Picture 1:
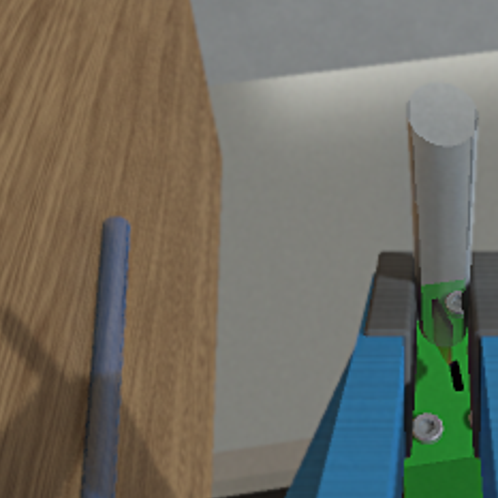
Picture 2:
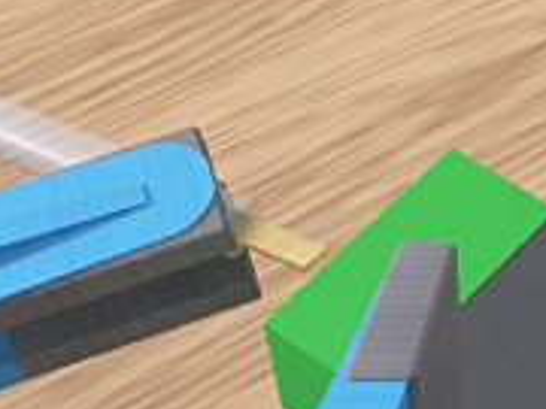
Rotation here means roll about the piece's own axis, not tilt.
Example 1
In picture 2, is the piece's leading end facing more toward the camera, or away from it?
toward
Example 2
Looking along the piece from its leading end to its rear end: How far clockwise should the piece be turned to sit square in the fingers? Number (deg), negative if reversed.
-27
